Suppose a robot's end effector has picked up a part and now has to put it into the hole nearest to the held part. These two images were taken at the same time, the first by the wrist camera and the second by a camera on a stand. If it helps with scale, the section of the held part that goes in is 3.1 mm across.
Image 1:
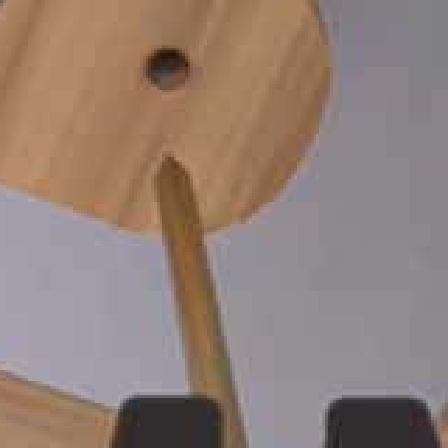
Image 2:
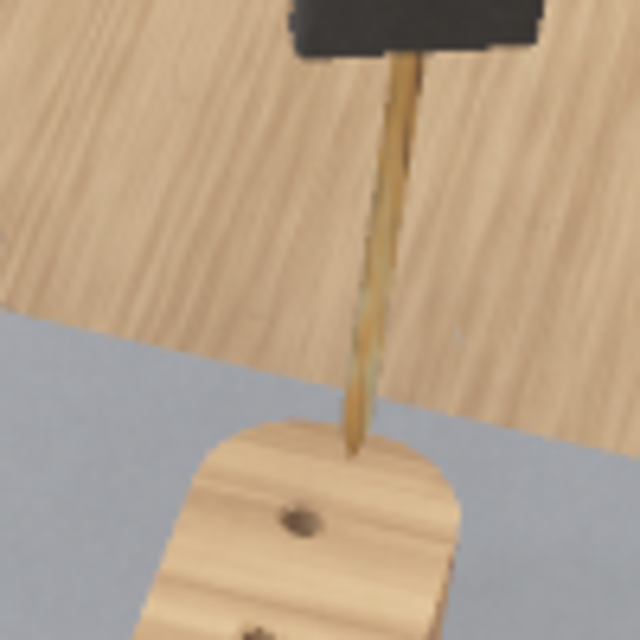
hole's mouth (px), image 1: [169, 73]
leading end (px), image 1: [168, 156]
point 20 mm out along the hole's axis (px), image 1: [172, 176]
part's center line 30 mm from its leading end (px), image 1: [205, 351]
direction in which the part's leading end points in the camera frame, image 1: [-0.11, -0.50, 0.86]
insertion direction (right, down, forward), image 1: [-0.04, -0.49, 0.87]
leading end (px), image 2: [350, 458]
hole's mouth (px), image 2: [304, 518]
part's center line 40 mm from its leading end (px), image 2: [399, 125]
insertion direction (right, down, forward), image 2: [-0.02, 0.62, 0.78]
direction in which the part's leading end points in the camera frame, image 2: [-0.04, 0.68, 0.74]
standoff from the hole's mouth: 8.3 mm
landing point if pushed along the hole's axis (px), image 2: [342, 517]
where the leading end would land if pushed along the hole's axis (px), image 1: [166, 114]
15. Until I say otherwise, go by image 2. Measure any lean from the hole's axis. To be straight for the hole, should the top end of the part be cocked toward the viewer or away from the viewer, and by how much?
Toward the viewer, 4°
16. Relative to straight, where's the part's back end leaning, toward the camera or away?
It's leaning away from the camera.
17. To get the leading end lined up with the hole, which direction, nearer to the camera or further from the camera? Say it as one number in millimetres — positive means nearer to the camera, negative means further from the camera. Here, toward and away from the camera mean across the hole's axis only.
0.8
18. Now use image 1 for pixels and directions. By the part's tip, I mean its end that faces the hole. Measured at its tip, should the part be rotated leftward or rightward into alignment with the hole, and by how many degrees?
Rightward, 4°
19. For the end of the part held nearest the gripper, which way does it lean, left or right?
right
